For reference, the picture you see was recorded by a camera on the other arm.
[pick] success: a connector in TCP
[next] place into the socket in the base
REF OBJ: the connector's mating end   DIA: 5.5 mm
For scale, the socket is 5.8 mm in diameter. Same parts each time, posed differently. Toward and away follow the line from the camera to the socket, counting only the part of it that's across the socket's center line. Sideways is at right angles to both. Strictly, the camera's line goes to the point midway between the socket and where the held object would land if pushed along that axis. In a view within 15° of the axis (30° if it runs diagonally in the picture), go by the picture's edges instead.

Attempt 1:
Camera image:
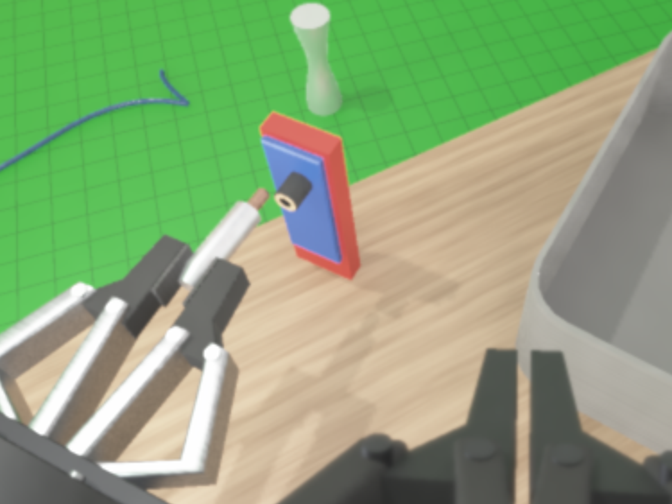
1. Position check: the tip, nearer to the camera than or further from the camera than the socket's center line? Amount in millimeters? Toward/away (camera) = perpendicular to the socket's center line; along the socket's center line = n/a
Nearer, 1.6 mm
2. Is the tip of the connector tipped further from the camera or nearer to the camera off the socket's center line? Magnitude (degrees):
0 degrees
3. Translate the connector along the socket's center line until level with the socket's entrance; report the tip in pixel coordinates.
(268, 187)

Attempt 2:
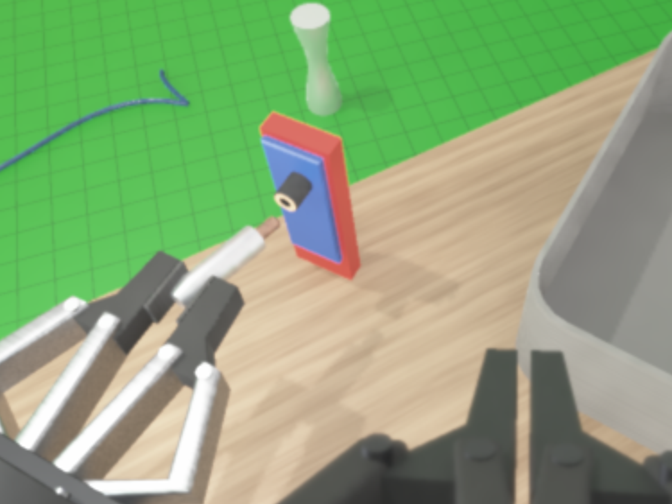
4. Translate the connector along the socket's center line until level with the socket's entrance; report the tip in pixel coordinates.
(288, 204)

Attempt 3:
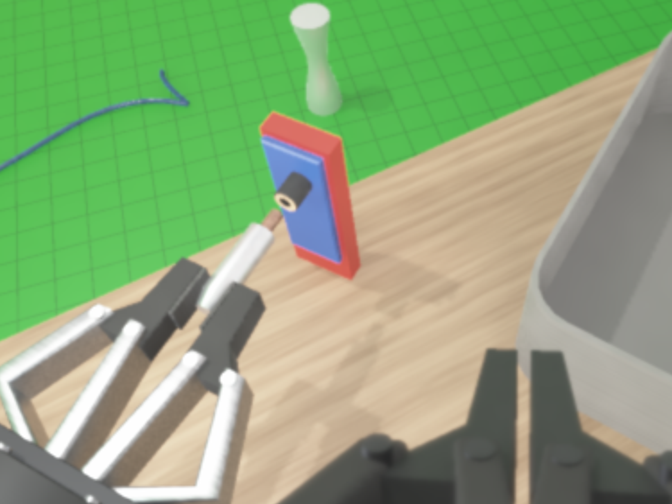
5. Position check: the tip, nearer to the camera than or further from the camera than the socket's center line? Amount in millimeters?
0.0 mm
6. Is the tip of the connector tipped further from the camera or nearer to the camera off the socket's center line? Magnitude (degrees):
0 degrees
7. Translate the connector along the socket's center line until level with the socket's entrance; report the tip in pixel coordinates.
(285, 202)

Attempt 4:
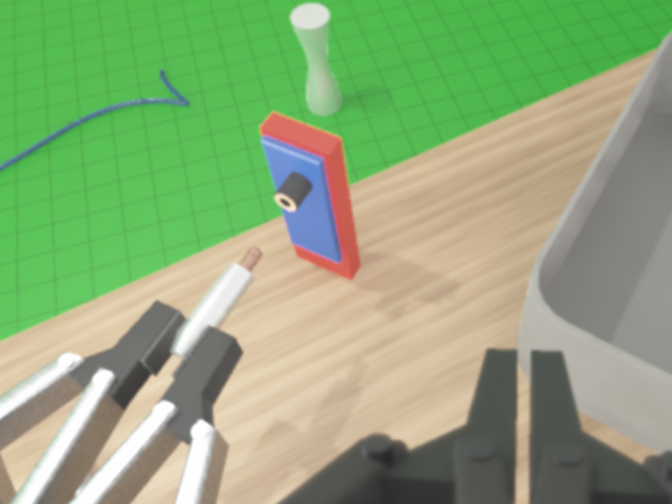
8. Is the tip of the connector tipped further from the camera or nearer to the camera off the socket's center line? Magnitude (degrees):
0 degrees
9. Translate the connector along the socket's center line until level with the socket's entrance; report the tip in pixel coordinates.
(290, 205)

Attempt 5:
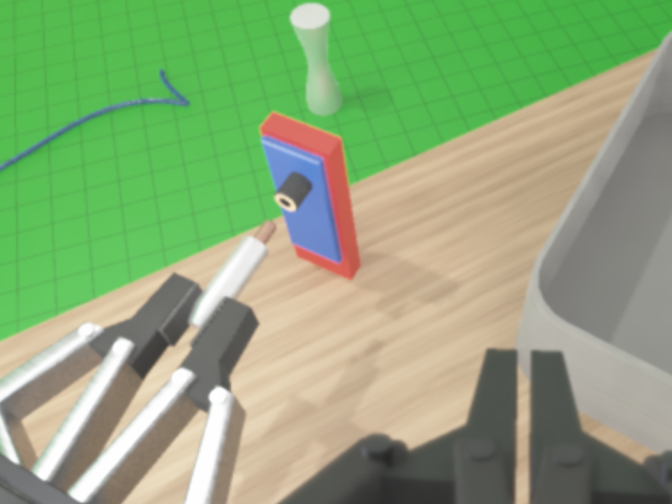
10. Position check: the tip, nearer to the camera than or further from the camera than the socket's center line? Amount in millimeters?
Nearer, 3.2 mm
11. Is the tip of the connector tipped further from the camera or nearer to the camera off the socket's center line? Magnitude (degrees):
Nearer, 2 degrees
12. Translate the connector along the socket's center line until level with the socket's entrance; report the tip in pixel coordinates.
(288, 200)

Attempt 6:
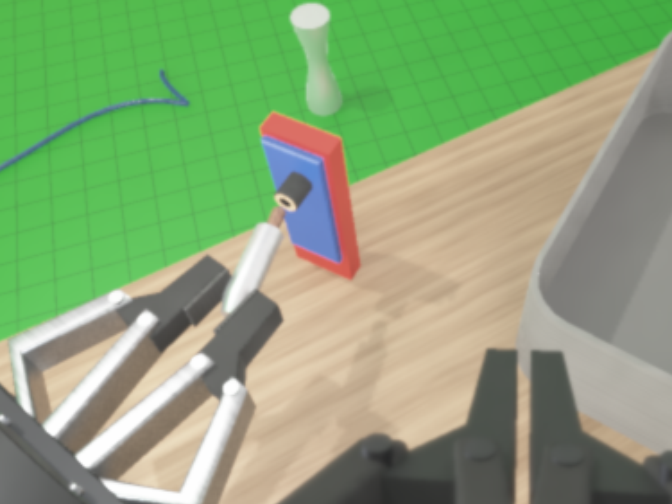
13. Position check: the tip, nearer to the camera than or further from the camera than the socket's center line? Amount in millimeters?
Nearer, 0.1 mm
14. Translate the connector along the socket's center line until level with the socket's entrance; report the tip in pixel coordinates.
(285, 202)

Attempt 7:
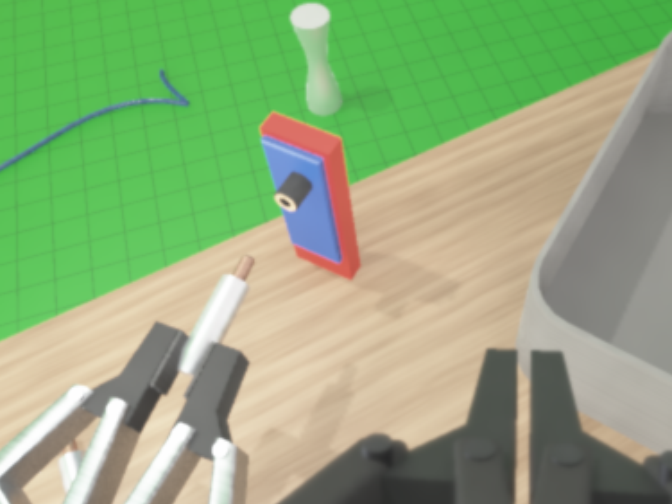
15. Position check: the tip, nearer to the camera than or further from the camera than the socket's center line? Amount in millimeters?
Further, 2.7 mm
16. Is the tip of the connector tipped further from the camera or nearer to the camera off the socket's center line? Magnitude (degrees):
Nearer, 2 degrees
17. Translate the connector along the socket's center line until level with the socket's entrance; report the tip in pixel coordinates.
(286, 206)
